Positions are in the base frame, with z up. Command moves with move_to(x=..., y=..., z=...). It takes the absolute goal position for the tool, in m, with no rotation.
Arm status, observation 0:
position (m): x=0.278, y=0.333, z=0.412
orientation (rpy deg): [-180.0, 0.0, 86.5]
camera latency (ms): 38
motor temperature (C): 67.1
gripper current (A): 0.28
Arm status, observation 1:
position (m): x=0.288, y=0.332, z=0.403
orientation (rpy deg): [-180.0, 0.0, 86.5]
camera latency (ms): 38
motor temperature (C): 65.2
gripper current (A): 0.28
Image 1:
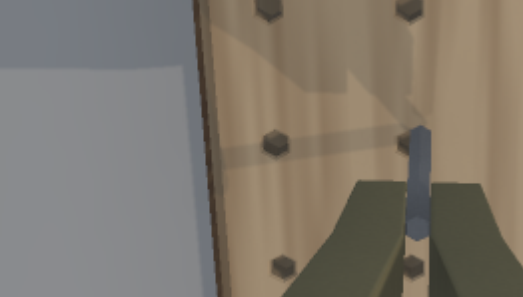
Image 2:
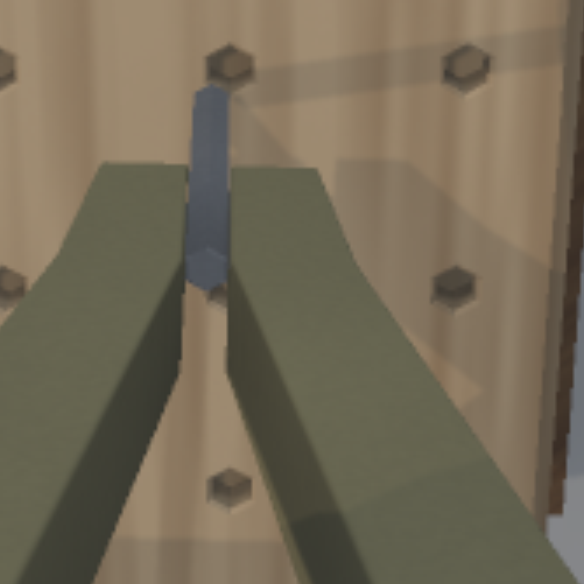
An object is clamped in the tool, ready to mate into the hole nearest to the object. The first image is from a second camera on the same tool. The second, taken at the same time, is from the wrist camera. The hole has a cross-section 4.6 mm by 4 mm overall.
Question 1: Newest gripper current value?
0.28 A
